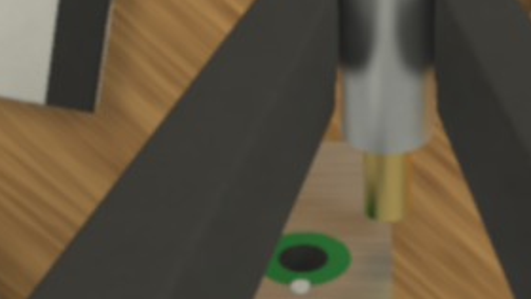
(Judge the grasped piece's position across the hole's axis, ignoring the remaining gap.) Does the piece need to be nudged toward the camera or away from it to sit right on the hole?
Toward it
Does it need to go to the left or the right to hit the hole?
left
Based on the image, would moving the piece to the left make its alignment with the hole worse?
No
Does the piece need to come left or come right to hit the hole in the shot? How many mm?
Left, 9.5 mm
